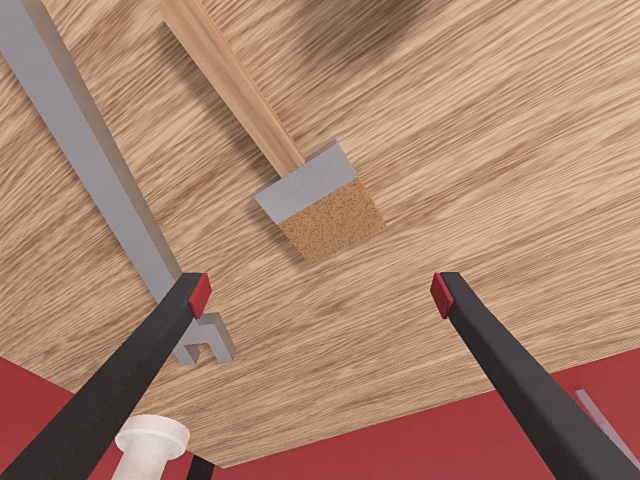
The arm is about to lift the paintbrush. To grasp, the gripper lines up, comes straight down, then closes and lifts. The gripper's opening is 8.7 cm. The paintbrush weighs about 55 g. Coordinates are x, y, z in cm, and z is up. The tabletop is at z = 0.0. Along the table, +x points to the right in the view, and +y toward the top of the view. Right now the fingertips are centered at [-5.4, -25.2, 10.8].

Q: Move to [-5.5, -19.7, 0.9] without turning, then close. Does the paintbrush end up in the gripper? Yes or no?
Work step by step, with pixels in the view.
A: Open fingertips: [242, 93] and [395, 93]
Their height above the table: 0.9 cm
Way in: a finger hits the paintbrush at [239, 85].
Answer: No

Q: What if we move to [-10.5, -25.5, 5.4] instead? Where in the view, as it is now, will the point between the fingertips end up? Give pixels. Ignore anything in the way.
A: [228, 220]

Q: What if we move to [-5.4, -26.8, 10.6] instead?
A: [320, 306]
